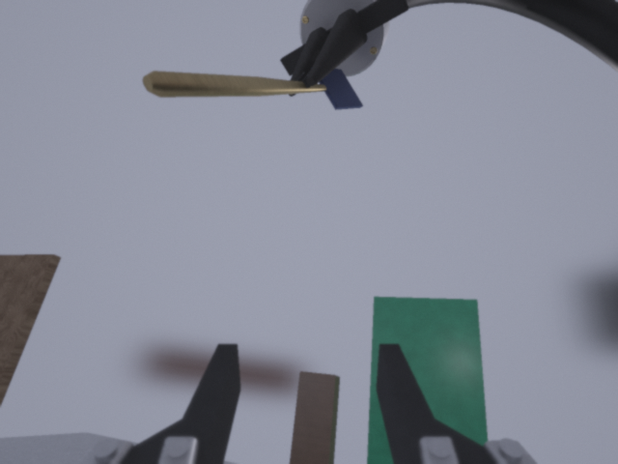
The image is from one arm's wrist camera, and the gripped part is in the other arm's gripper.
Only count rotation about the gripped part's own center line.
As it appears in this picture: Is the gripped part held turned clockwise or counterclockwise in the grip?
Counterclockwise
